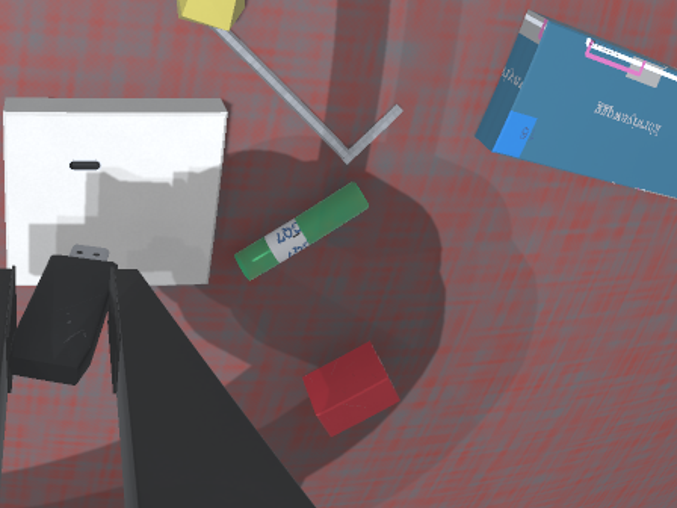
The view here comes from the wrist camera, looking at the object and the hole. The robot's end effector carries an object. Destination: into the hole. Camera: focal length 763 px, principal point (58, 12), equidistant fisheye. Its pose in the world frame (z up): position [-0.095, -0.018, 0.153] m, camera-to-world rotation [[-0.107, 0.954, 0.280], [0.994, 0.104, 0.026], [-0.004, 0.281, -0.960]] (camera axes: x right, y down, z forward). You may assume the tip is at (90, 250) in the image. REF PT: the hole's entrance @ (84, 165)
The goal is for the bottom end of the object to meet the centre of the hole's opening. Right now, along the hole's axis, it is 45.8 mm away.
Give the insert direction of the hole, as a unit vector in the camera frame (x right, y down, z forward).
[0.00, -0.28, 0.96]

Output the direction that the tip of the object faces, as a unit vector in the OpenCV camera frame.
[0.24, -0.25, 0.94]

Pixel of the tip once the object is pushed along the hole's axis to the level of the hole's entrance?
(85, 156)

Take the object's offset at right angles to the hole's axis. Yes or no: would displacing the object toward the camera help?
No

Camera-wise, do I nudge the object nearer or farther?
farther

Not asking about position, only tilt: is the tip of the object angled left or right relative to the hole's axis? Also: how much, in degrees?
Right, 13.3 degrees

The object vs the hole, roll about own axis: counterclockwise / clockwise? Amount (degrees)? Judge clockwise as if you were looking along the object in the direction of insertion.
0.0 degrees

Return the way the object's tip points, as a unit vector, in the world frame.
[0.00, 0.23, -0.97]

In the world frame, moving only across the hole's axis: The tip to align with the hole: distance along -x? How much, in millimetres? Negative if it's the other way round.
-2.8

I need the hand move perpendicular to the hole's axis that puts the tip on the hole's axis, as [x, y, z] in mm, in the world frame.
[2.8, 0.2, 0.0]

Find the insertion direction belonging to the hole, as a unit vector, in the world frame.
[0.00, 0.00, -1.00]

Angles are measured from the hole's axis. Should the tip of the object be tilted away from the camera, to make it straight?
No
